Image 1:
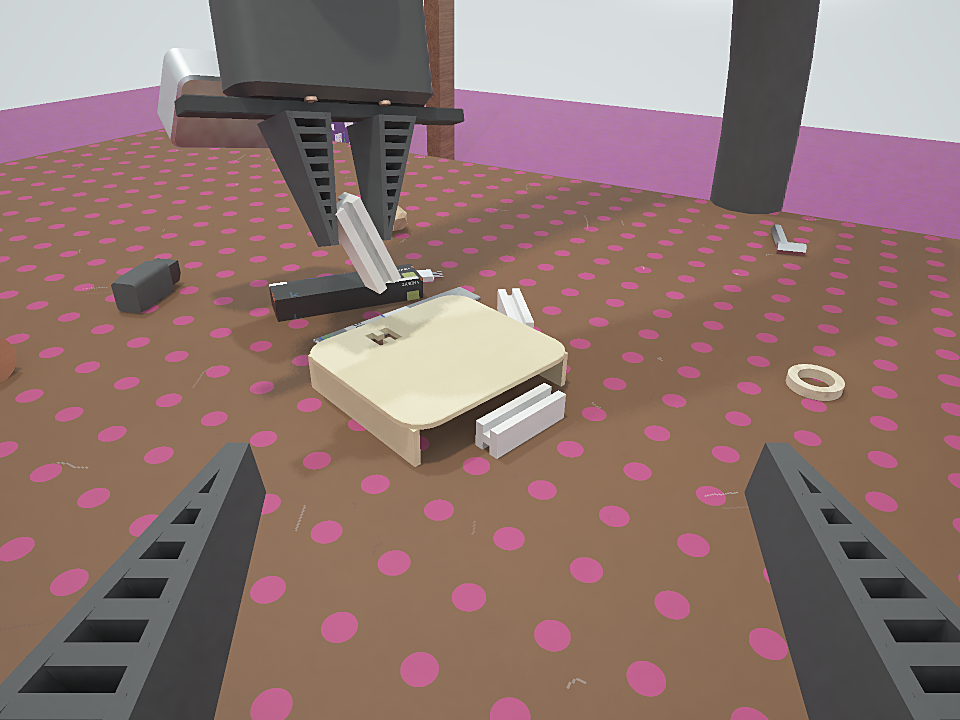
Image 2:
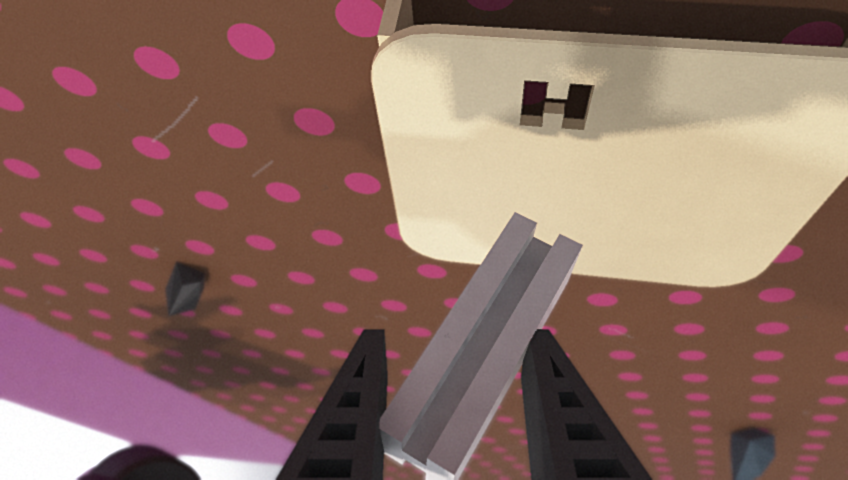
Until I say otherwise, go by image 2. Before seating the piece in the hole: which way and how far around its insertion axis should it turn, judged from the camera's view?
counterclockwise 3°
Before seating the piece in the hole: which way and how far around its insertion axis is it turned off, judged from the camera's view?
clockwise 3°
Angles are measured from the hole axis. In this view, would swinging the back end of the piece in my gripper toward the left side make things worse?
Yes
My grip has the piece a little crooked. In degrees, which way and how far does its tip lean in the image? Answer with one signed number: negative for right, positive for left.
-22°
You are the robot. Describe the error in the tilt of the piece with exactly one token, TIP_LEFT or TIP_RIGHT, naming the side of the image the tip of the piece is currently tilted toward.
TIP_RIGHT
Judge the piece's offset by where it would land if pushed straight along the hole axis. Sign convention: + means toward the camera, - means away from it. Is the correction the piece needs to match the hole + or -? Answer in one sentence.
The correction is +.
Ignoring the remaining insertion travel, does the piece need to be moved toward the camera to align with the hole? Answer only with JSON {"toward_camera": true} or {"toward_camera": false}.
{"toward_camera": true}
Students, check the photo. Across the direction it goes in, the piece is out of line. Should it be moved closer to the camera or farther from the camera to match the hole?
Closer
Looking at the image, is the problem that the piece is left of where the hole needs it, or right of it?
It's left of it.
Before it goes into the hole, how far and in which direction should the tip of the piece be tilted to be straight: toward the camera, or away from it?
7° toward the camera
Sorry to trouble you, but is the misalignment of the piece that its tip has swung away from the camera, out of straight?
Yes
